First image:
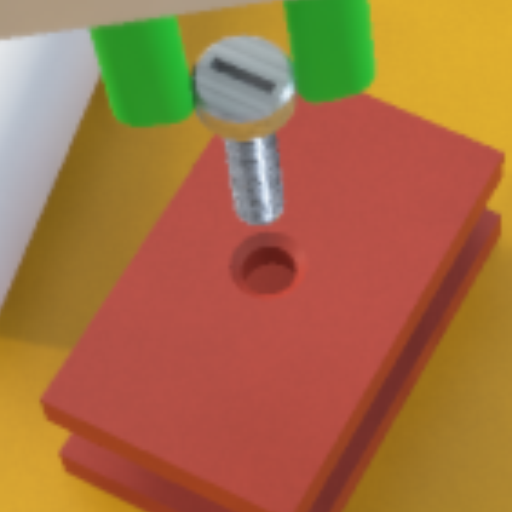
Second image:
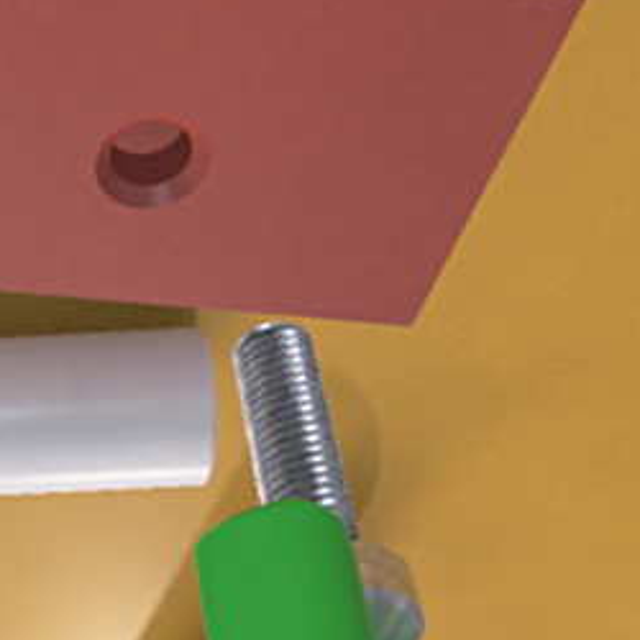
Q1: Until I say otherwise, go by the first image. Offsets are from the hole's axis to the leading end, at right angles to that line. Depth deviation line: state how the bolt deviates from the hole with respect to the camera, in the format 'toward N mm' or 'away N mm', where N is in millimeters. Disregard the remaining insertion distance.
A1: toward 5.6 mm

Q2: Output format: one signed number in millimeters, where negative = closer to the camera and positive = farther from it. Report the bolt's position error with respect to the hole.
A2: -5.6
